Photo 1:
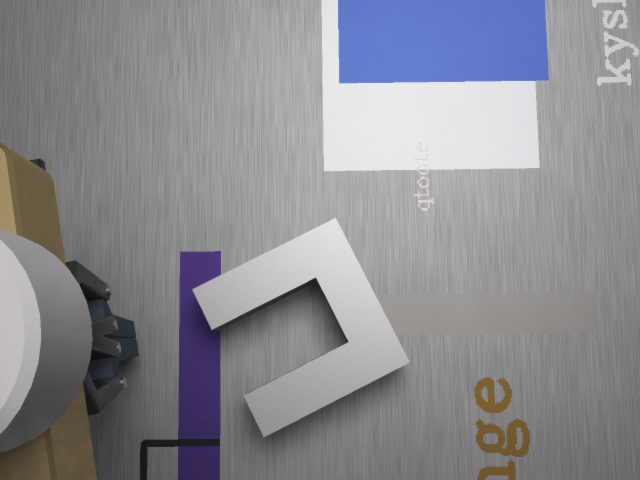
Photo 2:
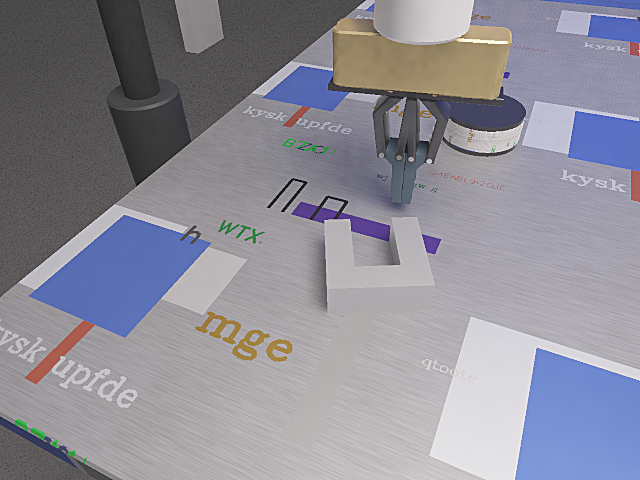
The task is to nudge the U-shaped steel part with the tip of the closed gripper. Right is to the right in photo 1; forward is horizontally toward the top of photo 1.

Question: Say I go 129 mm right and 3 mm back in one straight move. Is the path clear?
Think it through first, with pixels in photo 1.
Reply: Path of the gripper's tip: (112, 342) to (374, 349)
Height above the table: 13 mm to 13 mm
After 40 mm, a finger hits the U-shaped steel part at (209, 322).
Answer: No
